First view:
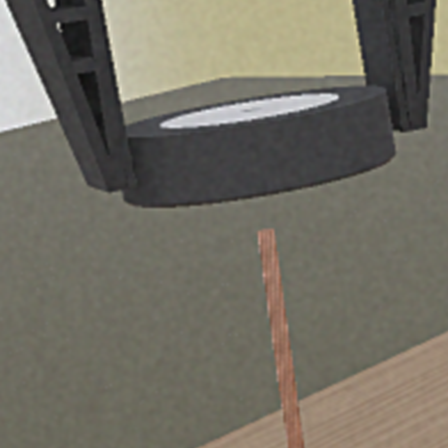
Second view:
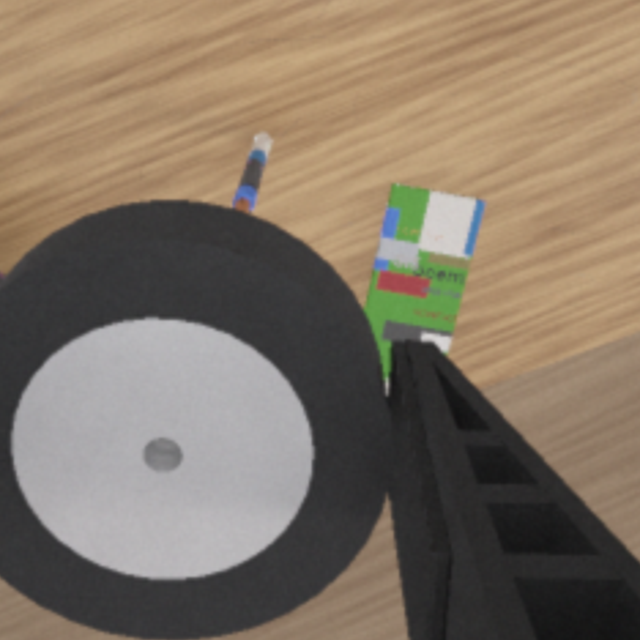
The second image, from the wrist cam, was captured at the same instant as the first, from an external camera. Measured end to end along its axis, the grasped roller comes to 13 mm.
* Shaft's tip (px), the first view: (265, 230)
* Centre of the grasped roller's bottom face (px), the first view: (262, 178)
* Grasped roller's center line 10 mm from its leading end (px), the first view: (253, 127)
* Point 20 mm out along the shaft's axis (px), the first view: (251, 128)
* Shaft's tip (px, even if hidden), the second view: (201, 341)
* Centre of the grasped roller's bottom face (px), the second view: (179, 390)
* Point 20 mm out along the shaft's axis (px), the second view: (177, 419)
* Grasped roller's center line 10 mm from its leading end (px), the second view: (167, 437)
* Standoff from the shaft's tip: 9.7 mm
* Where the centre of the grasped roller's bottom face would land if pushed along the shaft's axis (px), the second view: (190, 354)
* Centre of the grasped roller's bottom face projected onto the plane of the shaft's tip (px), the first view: (269, 227)
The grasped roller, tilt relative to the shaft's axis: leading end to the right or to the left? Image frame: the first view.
Right
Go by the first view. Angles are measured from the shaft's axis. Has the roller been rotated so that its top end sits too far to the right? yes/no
no
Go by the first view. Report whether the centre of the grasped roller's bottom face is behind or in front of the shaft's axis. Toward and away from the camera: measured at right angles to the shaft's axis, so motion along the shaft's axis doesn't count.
Behind
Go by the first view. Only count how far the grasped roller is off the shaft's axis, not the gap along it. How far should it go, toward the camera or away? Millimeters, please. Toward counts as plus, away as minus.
+2.3 mm
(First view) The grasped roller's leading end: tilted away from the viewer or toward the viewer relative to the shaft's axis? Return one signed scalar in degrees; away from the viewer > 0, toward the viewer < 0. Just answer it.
-2
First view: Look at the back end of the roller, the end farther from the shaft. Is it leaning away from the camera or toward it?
Away
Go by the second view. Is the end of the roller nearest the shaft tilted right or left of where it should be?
left
